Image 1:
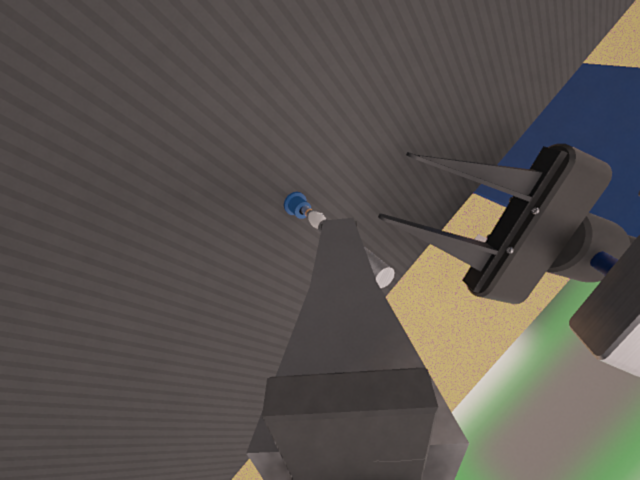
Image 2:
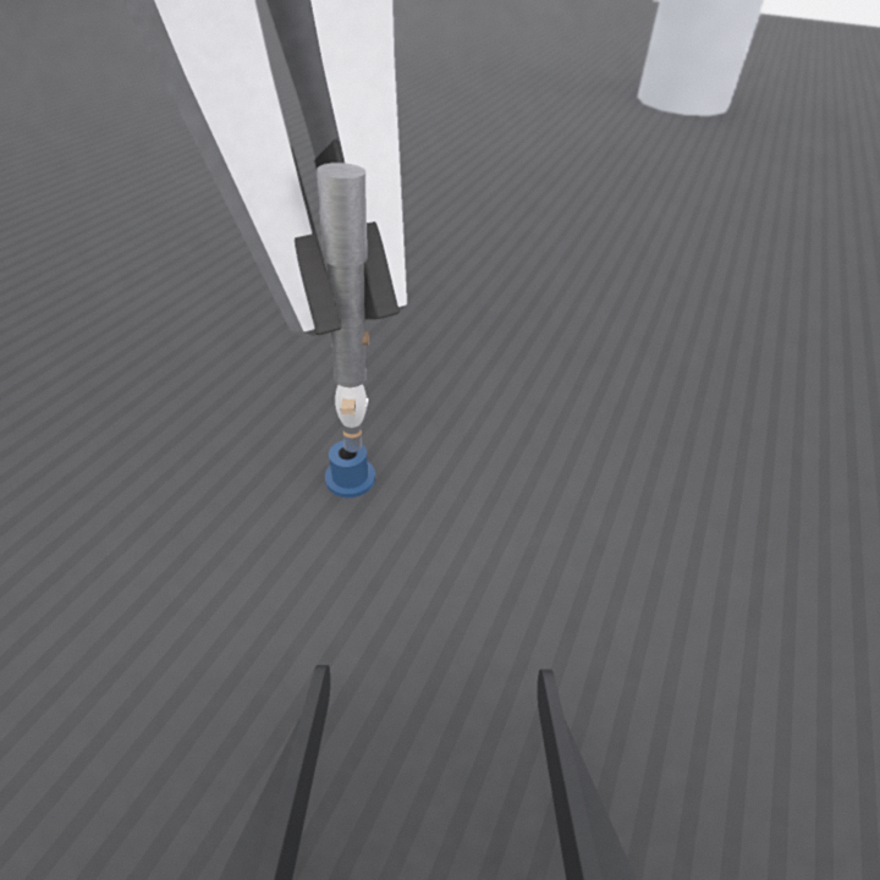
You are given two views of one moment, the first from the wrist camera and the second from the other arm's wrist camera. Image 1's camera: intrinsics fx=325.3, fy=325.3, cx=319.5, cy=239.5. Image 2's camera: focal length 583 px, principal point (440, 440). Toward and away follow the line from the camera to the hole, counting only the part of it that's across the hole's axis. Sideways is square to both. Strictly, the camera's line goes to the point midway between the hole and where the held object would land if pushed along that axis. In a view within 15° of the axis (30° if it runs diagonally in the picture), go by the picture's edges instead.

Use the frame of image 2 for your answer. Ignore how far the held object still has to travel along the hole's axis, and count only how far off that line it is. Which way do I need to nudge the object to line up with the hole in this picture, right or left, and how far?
Left, 1.6 mm

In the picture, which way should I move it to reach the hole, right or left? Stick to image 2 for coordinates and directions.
left

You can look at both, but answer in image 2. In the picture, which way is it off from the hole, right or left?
right

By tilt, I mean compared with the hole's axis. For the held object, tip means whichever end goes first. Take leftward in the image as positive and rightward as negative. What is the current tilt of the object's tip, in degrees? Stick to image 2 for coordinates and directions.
2°

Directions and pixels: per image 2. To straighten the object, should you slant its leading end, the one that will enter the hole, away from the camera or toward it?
away

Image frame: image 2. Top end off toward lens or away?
away
